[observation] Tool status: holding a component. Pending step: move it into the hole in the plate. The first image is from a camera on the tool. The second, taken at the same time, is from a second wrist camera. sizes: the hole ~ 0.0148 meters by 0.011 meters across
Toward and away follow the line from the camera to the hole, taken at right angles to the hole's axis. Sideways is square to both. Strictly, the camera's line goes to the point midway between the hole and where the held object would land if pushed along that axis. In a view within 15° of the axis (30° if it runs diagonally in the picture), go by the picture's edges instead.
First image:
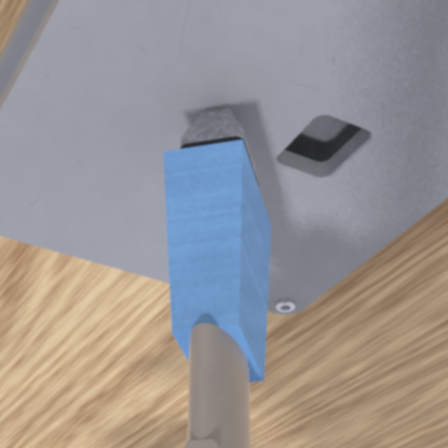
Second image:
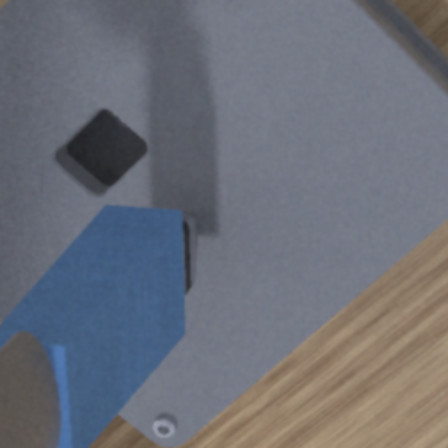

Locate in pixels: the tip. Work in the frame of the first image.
(220, 124)
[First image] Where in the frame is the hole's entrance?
(323, 149)
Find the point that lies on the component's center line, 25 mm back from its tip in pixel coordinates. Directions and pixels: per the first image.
(220, 254)
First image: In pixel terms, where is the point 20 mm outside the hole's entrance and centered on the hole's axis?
(329, 247)
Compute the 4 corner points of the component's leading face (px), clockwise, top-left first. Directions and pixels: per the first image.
(199, 112), (230, 107), (240, 135), (210, 140)
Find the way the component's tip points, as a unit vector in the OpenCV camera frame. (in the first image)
[0.01, -0.88, 0.48]
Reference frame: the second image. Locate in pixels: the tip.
(182, 228)
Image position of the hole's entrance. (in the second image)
(100, 153)
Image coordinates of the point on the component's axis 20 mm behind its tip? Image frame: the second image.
(125, 295)
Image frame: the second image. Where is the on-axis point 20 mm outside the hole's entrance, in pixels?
(26, 207)
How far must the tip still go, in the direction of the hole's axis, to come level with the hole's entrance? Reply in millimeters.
2.0 mm
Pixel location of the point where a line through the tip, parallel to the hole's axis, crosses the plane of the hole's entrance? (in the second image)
(187, 223)
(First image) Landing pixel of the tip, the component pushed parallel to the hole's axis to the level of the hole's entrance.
(220, 115)
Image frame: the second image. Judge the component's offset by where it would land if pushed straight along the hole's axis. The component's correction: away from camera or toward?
Away from the camera.
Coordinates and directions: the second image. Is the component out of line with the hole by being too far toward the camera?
Yes
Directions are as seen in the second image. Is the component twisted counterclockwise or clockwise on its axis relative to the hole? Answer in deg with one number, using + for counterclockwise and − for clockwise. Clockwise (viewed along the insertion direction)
42
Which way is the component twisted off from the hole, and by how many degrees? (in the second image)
Counterclockwise, 42°
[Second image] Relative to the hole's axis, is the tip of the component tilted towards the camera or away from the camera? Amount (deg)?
0 degrees
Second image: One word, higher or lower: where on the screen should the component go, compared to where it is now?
higher
